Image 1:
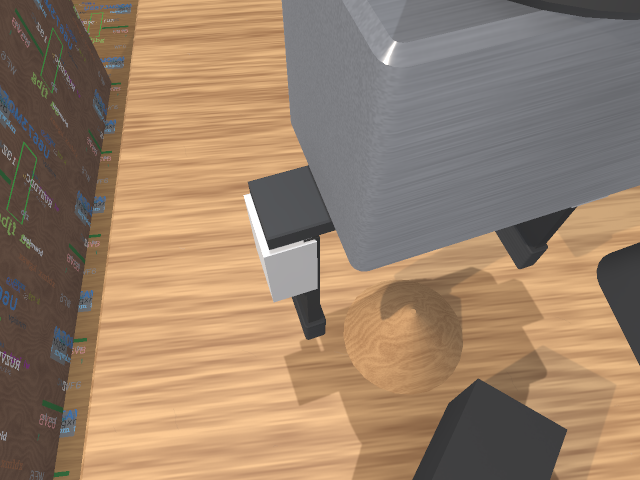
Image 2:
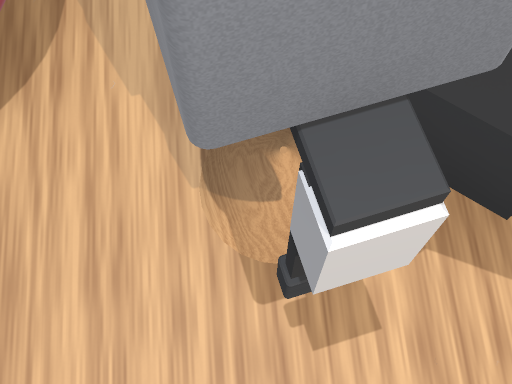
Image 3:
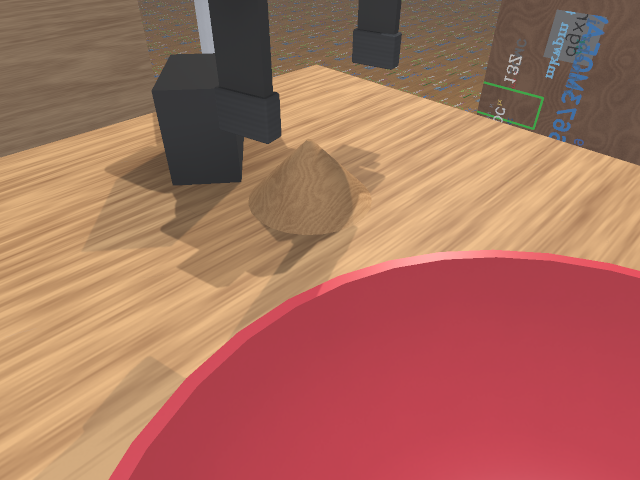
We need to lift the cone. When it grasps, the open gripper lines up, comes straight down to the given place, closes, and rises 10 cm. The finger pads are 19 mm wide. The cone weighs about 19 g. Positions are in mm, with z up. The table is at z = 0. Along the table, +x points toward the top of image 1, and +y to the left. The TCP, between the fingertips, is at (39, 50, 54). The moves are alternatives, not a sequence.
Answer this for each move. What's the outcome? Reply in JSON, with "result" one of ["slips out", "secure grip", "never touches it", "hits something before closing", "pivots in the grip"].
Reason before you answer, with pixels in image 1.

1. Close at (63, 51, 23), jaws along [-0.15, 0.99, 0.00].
Open fingertips: (311, 272) and (479, 249)
Their height above the table: 23 mm
Way in: clear.
Between the pads: nothing. They close 12 mm to the side of it.
Answer: {"result": "never touches it"}

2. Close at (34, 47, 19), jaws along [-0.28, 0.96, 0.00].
Open fingertips: (323, 342) and (491, 294)
Their height above the table: 19 mm
Way in: clear.
The fingers overlap it by 12 mm from their tips.
They meet a corner or a slope.
That's too steep for friction to hold.
Answer: {"result": "slips out"}
